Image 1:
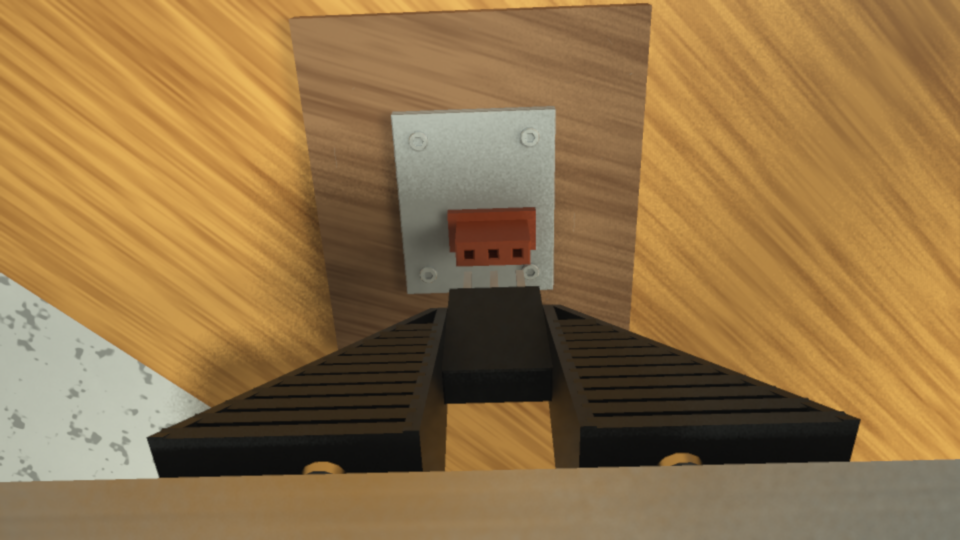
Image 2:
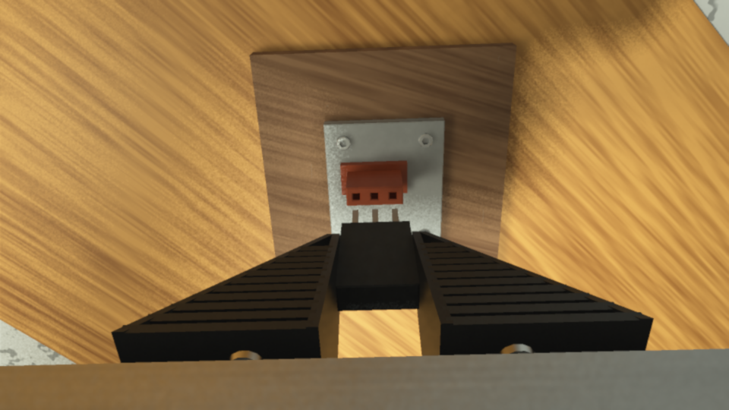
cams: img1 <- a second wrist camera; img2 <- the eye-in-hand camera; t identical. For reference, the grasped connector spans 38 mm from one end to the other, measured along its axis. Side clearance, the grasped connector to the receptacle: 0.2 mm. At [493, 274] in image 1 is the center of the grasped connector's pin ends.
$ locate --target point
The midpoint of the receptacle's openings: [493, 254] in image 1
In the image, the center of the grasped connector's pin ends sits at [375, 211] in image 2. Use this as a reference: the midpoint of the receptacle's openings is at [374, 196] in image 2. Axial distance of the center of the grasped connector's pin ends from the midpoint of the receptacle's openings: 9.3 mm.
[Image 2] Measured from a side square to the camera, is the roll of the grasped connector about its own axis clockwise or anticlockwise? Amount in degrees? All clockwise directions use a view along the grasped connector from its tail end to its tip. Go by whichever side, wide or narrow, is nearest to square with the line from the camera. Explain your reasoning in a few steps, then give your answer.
Across its tip, its midline runs from [352, 212] to [397, 211]
Square to the camera, that would run from [352, 212] to [397, 211]
So it's rolled about 0°
Final answer: 0°
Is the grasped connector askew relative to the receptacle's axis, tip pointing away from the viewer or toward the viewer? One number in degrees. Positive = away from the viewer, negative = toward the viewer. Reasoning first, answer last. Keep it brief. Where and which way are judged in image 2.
If it were straight, the grasped connector would be seen about 27° from end-on
It's seen about 27° from end-on
Its tail end leans 27 - 27 = 0°
Final answer: 0
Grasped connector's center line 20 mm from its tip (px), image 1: [495, 326]
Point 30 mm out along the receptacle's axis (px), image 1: [495, 328]
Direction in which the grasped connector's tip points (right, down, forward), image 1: [0.01, -0.44, 0.90]
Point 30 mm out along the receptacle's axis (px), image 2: [376, 253]
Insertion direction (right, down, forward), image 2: [0.01, -0.44, 0.90]
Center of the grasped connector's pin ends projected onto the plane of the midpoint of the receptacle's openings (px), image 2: [374, 196]
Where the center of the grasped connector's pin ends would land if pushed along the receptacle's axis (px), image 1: [493, 254]
